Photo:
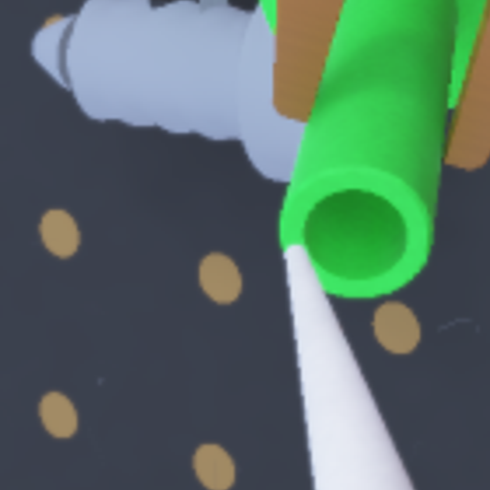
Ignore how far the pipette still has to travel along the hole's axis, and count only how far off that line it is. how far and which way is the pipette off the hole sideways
5 mm left
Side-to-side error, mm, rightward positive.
-5 mm
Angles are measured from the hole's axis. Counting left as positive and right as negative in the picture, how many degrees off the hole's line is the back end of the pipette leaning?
-15°
